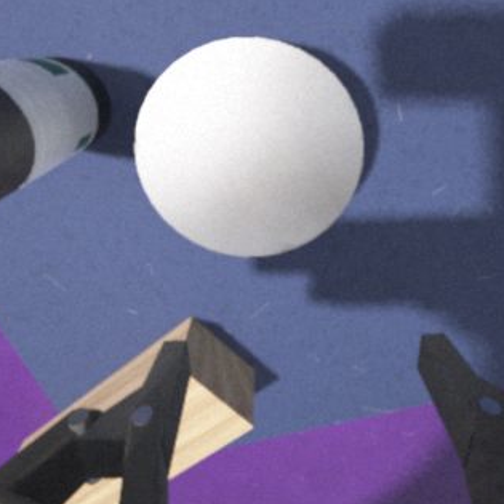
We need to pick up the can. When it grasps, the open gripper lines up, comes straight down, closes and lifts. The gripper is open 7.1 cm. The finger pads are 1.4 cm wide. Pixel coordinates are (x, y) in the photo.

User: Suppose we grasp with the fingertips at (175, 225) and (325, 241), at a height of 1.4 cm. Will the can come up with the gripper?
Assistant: No
